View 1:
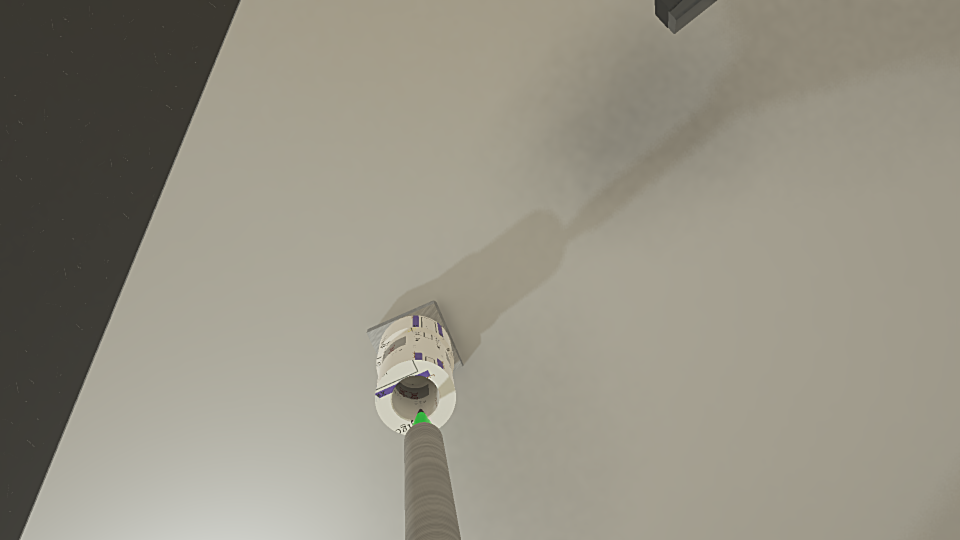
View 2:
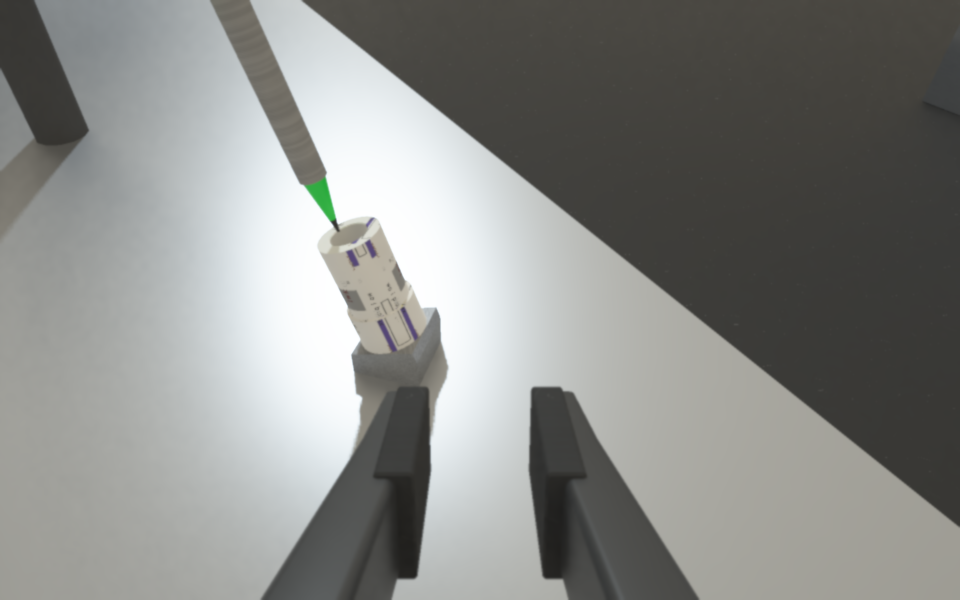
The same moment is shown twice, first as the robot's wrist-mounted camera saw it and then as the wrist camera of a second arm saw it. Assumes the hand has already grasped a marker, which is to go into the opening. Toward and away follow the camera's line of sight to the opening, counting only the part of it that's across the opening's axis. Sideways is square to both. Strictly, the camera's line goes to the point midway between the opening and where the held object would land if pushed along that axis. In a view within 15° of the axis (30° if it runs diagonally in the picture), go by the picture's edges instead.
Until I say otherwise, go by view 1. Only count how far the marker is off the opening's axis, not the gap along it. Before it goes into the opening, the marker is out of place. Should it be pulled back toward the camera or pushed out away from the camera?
Pulled back
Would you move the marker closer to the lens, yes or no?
Yes
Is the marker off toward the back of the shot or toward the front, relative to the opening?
Toward the back
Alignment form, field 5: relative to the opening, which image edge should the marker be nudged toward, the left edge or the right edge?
Left edge
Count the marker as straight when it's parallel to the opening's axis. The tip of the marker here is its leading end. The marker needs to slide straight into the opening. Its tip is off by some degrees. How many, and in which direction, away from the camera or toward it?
4.0 degrees, away from the camera.
